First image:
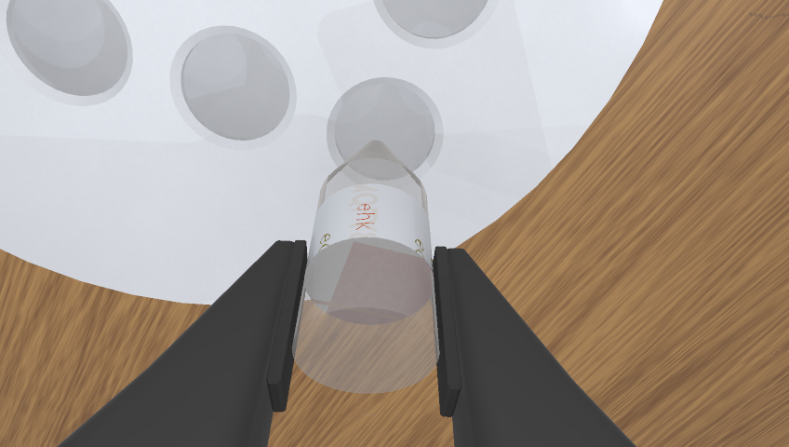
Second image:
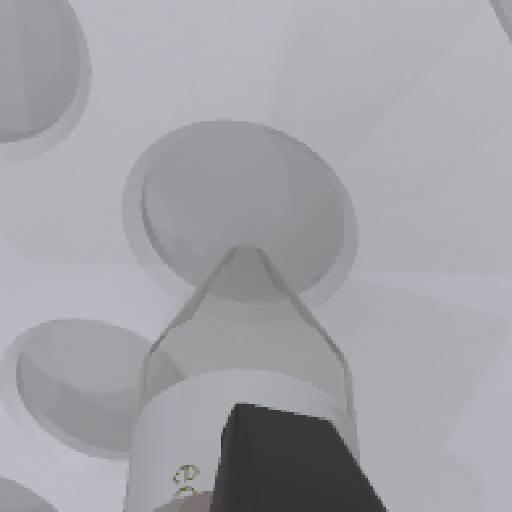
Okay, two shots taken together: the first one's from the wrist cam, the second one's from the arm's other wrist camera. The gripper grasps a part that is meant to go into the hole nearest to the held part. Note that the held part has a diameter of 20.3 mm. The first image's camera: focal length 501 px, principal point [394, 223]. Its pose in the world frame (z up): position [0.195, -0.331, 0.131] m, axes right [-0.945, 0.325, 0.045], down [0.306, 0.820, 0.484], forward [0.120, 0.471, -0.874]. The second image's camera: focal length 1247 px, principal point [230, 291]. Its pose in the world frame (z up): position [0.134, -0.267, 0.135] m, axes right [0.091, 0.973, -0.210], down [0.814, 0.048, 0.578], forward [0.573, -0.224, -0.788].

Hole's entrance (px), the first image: [385, 136]
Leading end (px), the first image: [375, 150]
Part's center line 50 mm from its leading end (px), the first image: [366, 346]
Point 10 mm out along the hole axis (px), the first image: [386, 153]
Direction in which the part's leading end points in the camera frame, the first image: [0.00, -0.66, 0.75]
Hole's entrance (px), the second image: [238, 227]
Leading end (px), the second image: [245, 263]
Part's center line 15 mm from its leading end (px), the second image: [244, 364]
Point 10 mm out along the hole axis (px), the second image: [217, 281]
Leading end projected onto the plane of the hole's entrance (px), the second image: [251, 248]
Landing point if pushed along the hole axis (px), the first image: [375, 145]
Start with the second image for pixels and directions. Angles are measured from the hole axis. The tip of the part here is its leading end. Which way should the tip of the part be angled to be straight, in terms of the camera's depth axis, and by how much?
Away from the camera, 2°
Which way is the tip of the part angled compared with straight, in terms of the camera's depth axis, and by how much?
Toward the camera, 2°
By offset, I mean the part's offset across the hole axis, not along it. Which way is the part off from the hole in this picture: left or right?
right
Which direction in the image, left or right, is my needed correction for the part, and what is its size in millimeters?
Left, 2 mm
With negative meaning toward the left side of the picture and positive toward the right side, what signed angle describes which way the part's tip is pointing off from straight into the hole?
-12°
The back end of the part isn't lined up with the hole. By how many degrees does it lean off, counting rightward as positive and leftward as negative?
+12°
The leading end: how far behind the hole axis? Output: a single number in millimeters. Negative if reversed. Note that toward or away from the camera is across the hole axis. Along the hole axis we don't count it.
2
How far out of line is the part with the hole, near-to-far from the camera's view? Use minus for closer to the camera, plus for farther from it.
+2 mm
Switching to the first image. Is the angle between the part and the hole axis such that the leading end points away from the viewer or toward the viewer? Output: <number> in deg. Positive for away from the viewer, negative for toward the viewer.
-12
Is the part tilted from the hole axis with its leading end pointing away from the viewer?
No
